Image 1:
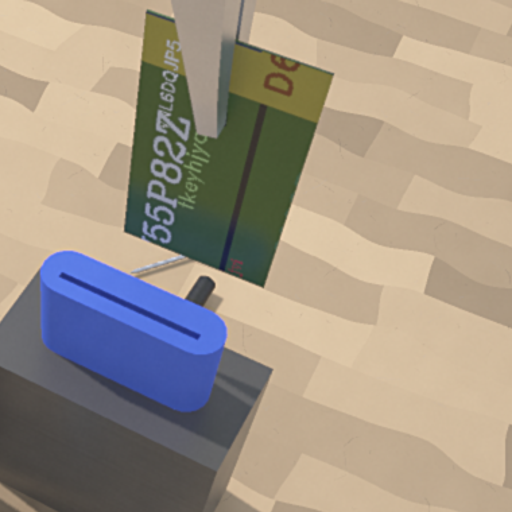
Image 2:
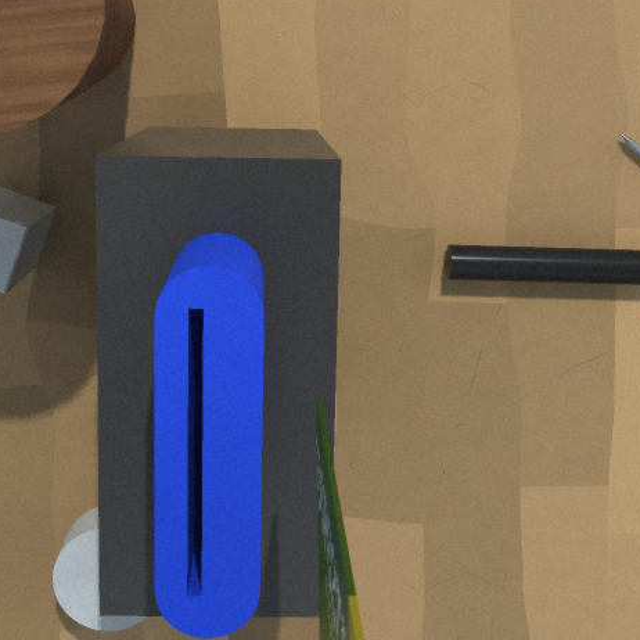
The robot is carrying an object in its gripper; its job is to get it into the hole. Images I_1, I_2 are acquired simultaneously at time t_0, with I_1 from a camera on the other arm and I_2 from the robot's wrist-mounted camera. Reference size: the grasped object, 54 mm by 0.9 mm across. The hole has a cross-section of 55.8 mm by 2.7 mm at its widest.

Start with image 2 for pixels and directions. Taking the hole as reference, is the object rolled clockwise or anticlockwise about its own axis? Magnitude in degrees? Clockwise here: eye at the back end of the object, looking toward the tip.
2° anticlockwise
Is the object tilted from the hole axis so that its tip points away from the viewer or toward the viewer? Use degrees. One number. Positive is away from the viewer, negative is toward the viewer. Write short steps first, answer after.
If it were straight, the object would be seen about 25° from end-on
It's seen about 25° from end-on
Its back end leans 25 - 25 = 0°
Answer: 0
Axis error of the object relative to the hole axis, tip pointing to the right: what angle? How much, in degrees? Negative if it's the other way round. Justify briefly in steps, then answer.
Tip at [320, 542]
30 mm back along its center line: [331, 630]
If it were straight, that would be at [331, 630]
The difference has a component of 0.0 px to the left
At about 6.58 px/mm, that's 0.0 / 6.58 = 0.0 mm
Its back end leans asin(0.0 / 30) = 0° that way
Answer: 0
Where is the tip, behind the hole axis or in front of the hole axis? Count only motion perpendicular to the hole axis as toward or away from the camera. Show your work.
Image 2: tip at [320, 542], hole at [195, 455]
Image 1: tip at [192, 259], hole at [128, 305]
Let g be the gap along the axis, d the offset away from image 2's camera, and s the offset to the right in image 2
s ≈ 23.1 mm
In image 2 it looks 11.5 mm out along the axis: 0.36 g + 0.92 d - 0.15 s = 11.5
In image 1 it looks 18.3 mm out along the axis: 0.62 g - 0.29 d + 0.73 s = 18.3
Solving: g = 8.4 mm, d = 13.0 mm
Answer: behind
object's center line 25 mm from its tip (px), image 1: [203, 207]
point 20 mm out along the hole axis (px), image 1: [133, 267]
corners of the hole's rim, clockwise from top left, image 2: [188, 308], [203, 308], [201, 596], [187, 596]
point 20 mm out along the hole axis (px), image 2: [187, 499]
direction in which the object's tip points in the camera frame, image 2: [-0.02, -0.15, 0.99]
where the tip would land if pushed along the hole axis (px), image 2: [318, 522]
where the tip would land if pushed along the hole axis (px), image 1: [189, 275]
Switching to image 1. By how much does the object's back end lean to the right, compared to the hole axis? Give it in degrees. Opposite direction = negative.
0
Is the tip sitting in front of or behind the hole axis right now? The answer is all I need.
behind
